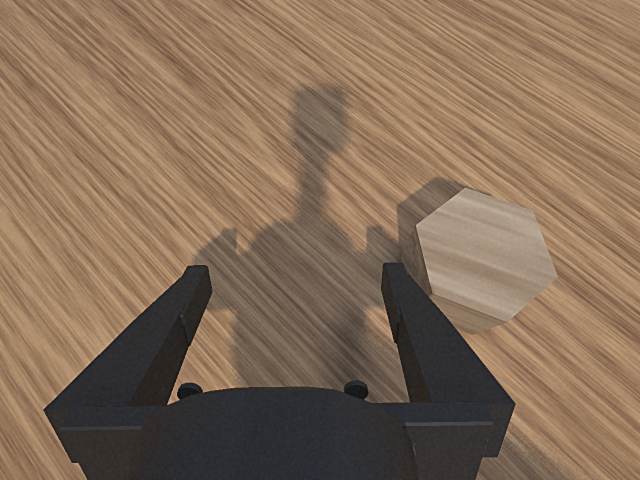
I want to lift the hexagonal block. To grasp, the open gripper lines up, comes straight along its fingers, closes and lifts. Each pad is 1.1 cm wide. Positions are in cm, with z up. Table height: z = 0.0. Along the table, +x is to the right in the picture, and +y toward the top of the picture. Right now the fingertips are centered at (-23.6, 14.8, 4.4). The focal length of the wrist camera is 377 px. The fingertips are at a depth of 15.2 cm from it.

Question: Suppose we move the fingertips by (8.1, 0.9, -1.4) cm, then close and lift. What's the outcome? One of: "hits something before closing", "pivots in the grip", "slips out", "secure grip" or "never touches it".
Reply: secure grip
